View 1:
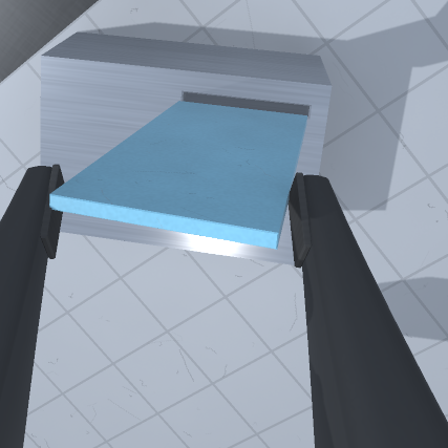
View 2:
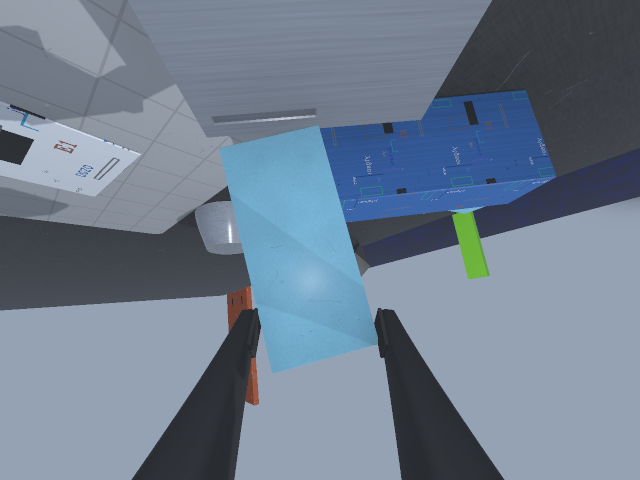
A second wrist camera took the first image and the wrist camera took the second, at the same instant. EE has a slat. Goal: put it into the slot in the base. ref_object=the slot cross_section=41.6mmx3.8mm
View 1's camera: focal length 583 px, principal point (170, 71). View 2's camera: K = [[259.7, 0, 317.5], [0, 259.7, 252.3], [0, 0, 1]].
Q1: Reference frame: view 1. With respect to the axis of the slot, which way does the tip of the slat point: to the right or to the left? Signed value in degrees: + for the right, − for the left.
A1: 8
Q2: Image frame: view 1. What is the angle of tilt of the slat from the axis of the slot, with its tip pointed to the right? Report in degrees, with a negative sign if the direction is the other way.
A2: 8
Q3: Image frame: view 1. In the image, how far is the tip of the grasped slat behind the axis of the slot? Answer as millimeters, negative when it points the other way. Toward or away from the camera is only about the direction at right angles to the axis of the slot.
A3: -1
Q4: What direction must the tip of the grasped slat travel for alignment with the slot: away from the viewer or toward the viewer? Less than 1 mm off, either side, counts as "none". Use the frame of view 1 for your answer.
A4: none
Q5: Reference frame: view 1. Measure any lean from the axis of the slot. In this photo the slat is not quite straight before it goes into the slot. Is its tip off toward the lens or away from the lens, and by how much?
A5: Away from the lens, 6°
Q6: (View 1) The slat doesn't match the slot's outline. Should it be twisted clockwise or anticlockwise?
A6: clockwise
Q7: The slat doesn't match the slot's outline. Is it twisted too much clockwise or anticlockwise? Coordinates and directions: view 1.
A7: anticlockwise
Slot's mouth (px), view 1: (245, 104)
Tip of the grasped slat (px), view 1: (241, 112)
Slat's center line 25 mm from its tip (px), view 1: (226, 131)
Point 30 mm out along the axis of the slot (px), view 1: (242, 138)
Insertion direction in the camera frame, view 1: [0.15, -0.26, 0.95]
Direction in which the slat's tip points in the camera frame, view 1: [0.28, -0.14, 0.95]
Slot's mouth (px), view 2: (264, 116)
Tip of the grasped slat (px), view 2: (269, 138)
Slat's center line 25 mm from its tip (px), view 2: (284, 196)
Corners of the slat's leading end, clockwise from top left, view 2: (218, 147), (318, 124), (318, 128), (221, 151)
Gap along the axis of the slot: 10 mm
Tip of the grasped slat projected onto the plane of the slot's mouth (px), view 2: (267, 117)
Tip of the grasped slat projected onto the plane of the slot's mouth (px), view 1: (242, 102)
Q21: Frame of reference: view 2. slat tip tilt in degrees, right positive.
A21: -8
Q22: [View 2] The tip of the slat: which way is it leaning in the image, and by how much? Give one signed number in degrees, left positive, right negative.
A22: 8°
